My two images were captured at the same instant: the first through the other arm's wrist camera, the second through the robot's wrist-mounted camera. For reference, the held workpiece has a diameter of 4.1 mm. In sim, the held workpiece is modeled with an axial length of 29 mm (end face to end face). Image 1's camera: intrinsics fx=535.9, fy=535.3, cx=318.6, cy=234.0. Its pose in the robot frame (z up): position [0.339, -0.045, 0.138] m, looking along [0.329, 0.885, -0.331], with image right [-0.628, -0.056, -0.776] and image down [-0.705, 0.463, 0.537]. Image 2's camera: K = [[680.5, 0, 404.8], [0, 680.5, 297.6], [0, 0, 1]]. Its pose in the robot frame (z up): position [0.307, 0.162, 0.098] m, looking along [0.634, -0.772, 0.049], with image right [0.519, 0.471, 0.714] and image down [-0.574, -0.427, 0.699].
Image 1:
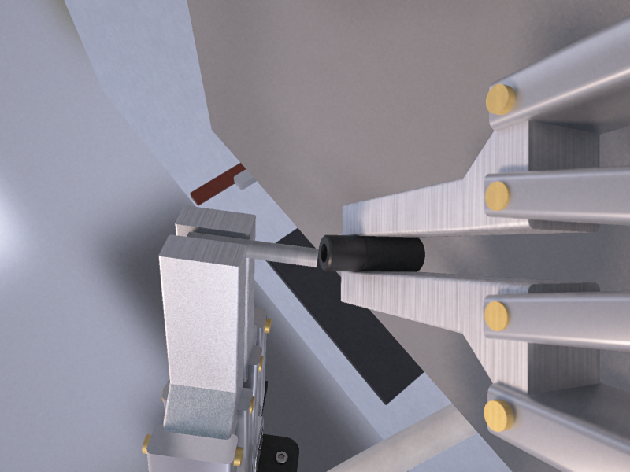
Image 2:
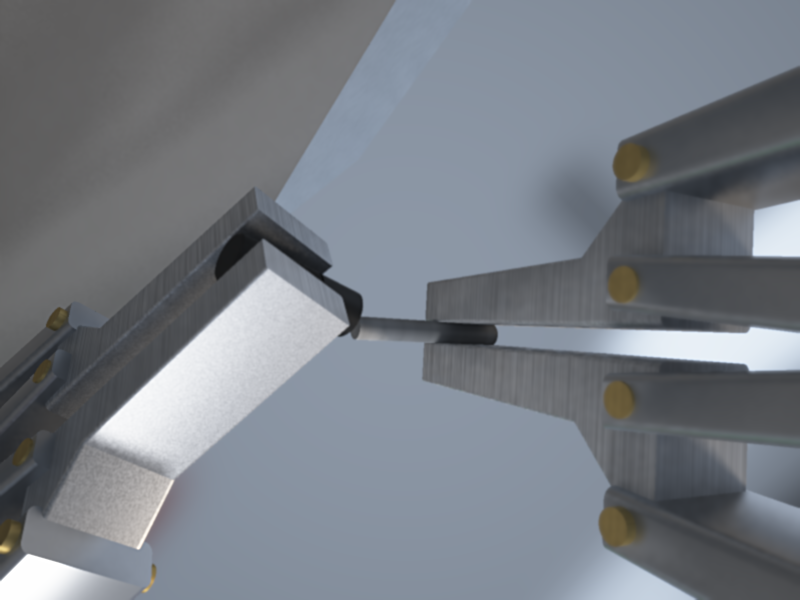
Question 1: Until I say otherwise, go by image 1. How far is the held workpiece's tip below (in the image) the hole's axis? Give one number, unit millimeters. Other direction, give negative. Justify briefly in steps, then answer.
Leading end at (317, 258), hole at (323, 253)
Gap along the axis ≈ 1.9 mm
Pushed straight in, it lands at (325, 258)
Its miss has a component of 5.1 px toward the bottom of the picture
Scale that way ≈ 4.41 px/mm
Offset = 5.1 / 4.41 = 1.2 mm
=> 1.2

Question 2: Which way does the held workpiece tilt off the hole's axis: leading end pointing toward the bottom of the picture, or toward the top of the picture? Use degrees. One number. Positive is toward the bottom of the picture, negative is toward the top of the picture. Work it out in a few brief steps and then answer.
Leading end at (317, 258)
10 mm back along its center line: (273, 252)
If it were straight, that would be at (274, 257)
The difference has a component of 5.3 px toward the top of the picture
At about 4.51 px/mm, that's 5.3 / 4.51 = 1.2 mm
Its back end leans asin(1.2 / 10) = 7° that way, so its leading end points toward the bottom of the picture
=> 7

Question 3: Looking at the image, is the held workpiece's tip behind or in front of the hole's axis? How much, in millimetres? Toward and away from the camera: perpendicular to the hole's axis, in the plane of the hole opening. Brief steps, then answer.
Image 1: leading end at (317, 258), hole at (323, 253)
Image 2: leading end at (355, 327), hole at (349, 315)
Let g be the gap along the axis, d the offset away from image 1's camera, and s the offset downward in image 1
s ≈ 1.2 mm
In image 1 it looks 1.4 mm out along the axis: 0.94 g + 0.33 d = 1.4
In image 2 it looks 1.5 mm across the axis (down is positive): -0.87 d + 0.49 s = 1.5
Solving: g = 1.9 mm, d = -1.0 mm
=> 1.0 mm in front

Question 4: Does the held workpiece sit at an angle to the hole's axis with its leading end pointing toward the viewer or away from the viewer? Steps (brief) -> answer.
If it were straight, the held workpiece would be seen about 71° from end-on
It's seen about 90° from end-on
Its back end leans 90 - 71 = 19° away from the viewer, so its leading end points toward the viewer
=> Toward
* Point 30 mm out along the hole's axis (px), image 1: (188, 250)
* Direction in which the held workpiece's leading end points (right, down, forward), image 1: [0.99, 0.13, -0.01]
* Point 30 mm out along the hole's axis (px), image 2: (468, 372)
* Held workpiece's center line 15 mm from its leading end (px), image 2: (428, 331)
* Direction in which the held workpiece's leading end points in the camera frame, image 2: [-0.87, -0.07, -0.49]
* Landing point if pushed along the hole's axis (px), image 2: (346, 323)

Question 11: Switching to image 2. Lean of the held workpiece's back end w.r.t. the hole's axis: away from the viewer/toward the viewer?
Toward

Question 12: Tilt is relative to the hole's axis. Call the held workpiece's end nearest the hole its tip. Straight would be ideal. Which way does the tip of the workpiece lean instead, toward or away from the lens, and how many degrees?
Away from the lens, 4°

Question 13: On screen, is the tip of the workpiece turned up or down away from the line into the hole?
down

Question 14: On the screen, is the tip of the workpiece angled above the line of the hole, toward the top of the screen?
No
